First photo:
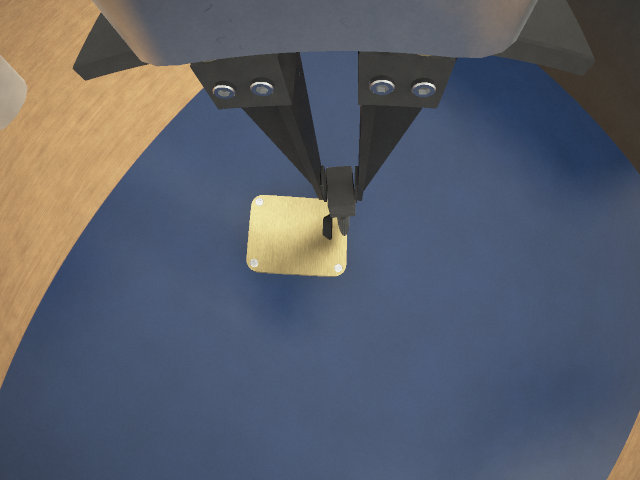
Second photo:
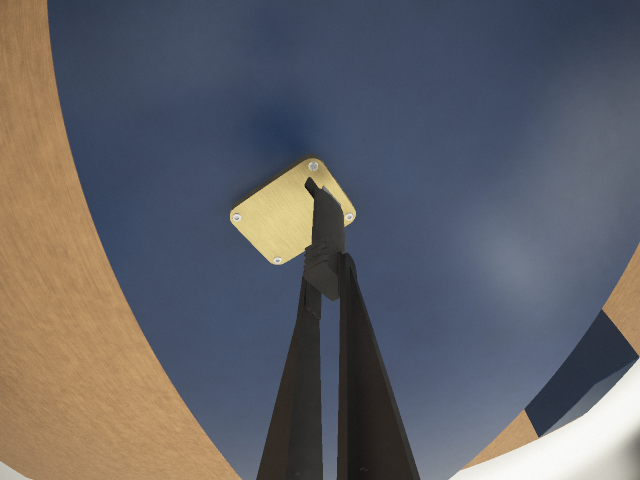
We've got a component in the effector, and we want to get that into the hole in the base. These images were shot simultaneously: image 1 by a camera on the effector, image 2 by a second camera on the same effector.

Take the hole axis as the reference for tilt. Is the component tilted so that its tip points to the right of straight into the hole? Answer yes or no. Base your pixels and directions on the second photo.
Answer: yes
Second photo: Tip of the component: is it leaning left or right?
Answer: Right.
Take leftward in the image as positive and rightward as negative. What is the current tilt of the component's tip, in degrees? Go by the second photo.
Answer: -10.5°
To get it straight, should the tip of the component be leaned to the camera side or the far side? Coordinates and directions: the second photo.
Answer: Lean it 3.8° to the far side.
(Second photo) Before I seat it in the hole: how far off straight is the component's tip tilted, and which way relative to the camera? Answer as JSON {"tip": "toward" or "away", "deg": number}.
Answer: {"tip": "toward", "deg": 3.8}
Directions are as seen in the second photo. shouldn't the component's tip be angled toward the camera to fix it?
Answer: no
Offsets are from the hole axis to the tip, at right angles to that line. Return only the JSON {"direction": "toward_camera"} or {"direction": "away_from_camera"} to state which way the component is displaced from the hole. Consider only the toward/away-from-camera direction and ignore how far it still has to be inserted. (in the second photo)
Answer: {"direction": "toward_camera"}
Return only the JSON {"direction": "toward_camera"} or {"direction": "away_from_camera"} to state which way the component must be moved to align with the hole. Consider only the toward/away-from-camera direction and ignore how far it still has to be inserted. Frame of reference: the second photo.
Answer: {"direction": "away_from_camera"}
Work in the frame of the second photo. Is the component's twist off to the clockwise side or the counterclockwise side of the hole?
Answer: counterclockwise
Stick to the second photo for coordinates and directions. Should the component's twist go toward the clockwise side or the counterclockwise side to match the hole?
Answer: clockwise
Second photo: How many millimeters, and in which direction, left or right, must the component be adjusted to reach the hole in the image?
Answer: 7.3 mm, left
